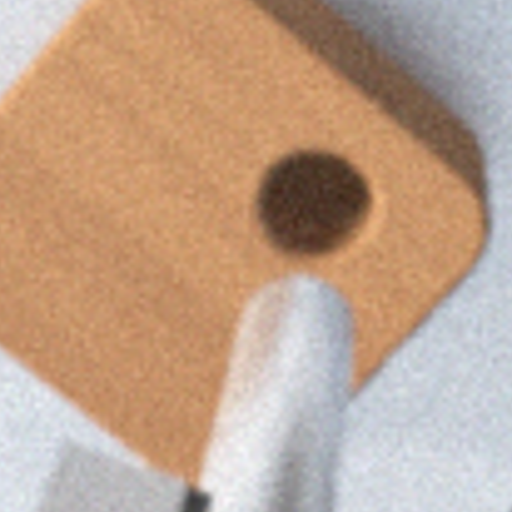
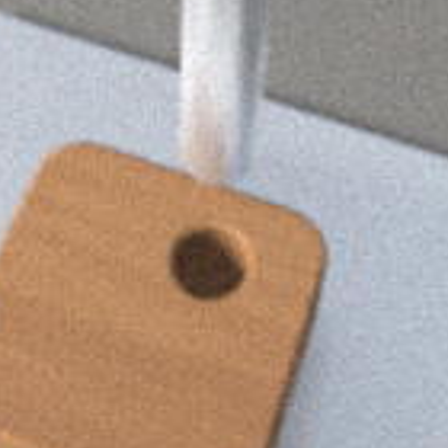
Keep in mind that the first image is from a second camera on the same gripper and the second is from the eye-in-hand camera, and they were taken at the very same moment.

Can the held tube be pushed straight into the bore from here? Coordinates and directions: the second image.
Yes. It's lined up and straight, so slide it straight in.
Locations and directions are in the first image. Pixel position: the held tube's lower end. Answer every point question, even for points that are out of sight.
[298, 329]
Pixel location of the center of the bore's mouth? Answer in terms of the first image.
[318, 206]
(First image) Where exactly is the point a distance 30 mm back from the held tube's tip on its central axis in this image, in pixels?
[272, 479]
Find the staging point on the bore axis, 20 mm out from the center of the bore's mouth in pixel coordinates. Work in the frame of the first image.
[306, 270]
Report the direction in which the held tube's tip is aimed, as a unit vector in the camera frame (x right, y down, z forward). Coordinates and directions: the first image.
[0.00, -0.27, 0.96]
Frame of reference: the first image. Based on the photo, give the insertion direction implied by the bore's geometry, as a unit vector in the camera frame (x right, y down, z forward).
[0.00, -0.26, 0.96]
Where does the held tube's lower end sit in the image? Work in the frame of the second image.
[218, 151]
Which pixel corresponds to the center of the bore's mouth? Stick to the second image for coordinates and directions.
[211, 260]
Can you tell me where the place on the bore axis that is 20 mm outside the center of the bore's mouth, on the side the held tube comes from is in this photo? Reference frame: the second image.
[214, 203]
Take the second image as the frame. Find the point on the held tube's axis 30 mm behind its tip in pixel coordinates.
[225, 30]
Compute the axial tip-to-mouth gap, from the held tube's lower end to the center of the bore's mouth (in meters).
0.0355 m
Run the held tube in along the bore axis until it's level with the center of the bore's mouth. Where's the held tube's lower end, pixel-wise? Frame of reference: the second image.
[212, 260]
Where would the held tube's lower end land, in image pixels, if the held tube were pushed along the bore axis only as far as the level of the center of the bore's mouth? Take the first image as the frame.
[320, 207]
